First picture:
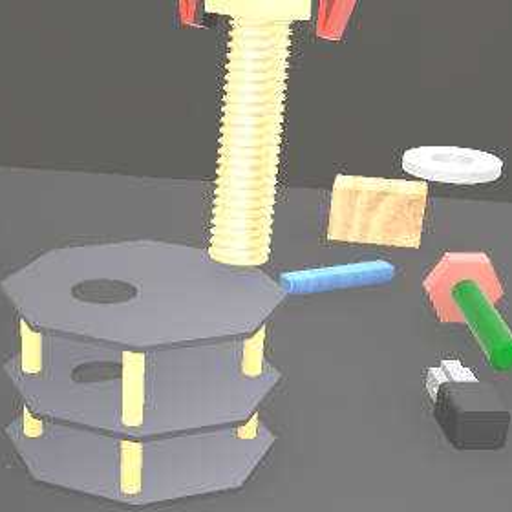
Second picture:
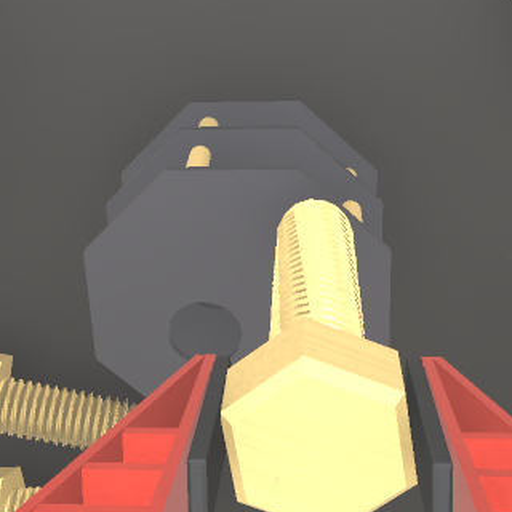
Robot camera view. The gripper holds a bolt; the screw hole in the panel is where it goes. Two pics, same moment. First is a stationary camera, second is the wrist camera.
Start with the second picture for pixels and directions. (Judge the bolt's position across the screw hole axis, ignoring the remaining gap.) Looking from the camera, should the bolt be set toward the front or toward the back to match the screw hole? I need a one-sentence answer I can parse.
It should be set toward the back.
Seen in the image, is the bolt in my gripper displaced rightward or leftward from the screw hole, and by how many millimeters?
Rightward, 21.7 mm
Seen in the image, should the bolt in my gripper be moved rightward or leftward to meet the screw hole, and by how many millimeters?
Leftward, 21.7 mm
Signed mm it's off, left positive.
-21.7 mm
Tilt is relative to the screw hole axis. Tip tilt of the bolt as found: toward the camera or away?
As found, the tip is tilted 4° away from the camera.
